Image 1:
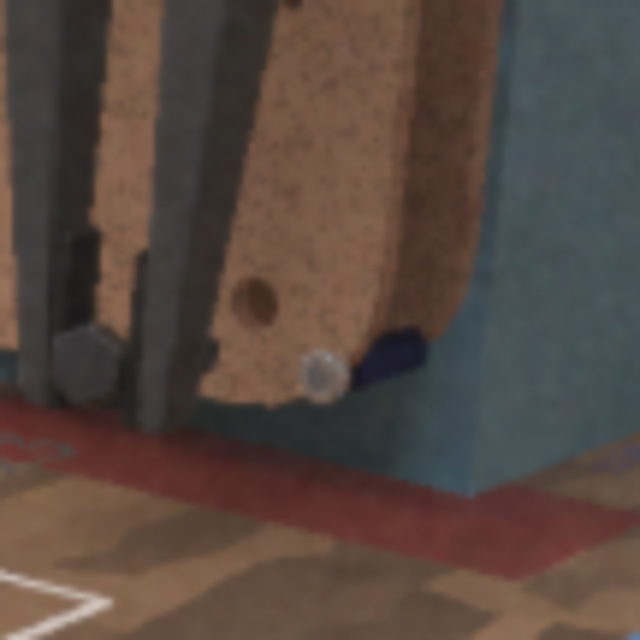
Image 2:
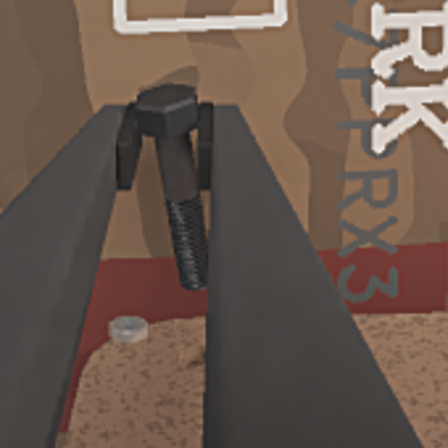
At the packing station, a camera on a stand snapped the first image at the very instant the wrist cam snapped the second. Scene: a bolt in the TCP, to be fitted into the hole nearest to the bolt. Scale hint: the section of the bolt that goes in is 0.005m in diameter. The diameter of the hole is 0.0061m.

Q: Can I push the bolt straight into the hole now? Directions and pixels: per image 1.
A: No. Swing the bolt's rear end 5° toward the bottom of the picture and 11° further from the camera, pivoting on its tip. Move the bolt 3 mm toward the top of the picture and 2 mm nearer to the camera. Then push it straight in.
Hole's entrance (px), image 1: (254, 303)
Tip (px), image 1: (200, 353)
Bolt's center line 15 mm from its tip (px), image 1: (141, 359)
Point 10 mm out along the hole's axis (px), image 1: (204, 318)
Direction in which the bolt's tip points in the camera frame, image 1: [0.47, -0.10, 0.88]
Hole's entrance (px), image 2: (194, 354)
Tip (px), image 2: (197, 282)
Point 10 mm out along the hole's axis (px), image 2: (194, 292)
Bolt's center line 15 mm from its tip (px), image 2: (181, 191)
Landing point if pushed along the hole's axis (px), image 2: (197, 341)
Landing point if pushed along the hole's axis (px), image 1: (249, 338)
